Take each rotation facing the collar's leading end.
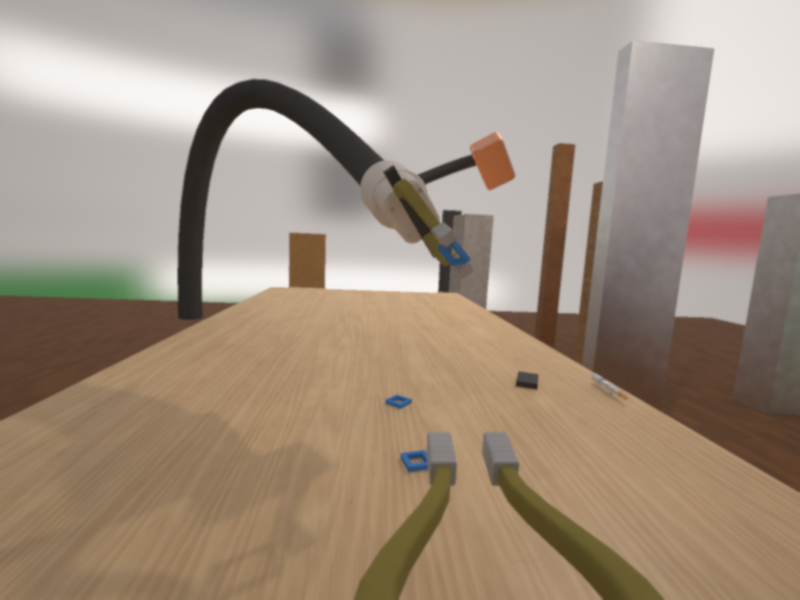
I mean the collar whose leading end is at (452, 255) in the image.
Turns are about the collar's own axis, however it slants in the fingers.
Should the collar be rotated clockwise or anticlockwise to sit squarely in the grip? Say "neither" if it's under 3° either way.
Clockwise
